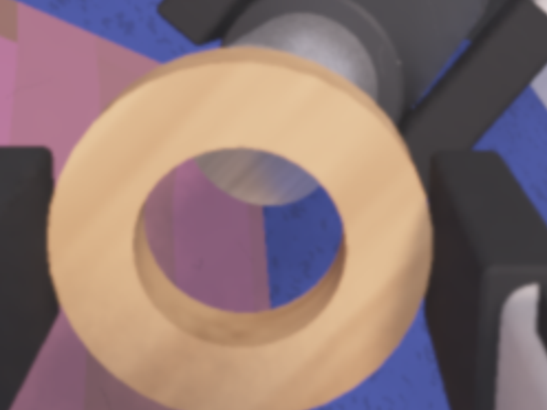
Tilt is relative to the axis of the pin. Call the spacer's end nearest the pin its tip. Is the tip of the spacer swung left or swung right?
It's swung left.

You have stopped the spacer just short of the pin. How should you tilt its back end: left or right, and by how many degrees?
Left, 18.7°

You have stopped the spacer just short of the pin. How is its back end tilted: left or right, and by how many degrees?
Right, 18.7°

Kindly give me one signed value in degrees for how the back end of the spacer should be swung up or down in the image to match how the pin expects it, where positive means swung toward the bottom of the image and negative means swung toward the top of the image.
+3.3°

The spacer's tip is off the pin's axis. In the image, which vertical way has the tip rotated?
Down

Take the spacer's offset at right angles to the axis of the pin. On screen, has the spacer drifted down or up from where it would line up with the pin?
Down

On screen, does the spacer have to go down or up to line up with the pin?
Up

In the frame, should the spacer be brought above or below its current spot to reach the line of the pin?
Above

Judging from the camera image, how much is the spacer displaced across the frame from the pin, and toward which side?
0.7 mm toward the right

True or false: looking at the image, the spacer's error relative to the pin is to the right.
True
